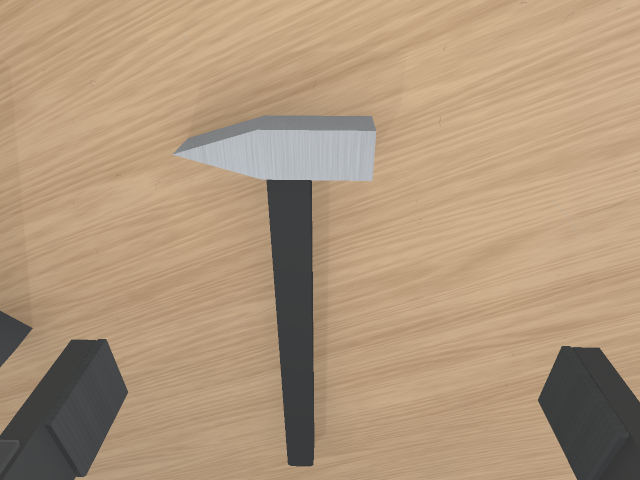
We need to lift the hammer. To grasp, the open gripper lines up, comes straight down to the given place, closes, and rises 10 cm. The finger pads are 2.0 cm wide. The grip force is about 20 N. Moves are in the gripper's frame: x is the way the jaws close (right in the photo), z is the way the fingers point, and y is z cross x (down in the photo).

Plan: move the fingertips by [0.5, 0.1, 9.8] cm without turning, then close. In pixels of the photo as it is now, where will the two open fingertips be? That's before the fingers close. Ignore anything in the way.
[226, 197] and [460, 198]

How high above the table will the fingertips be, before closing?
1.2 cm

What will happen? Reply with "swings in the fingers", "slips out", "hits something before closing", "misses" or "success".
success

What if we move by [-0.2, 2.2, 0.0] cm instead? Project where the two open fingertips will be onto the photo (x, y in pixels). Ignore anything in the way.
[133, 419] and [516, 427]

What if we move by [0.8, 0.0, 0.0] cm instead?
[148, 366] and [579, 373]
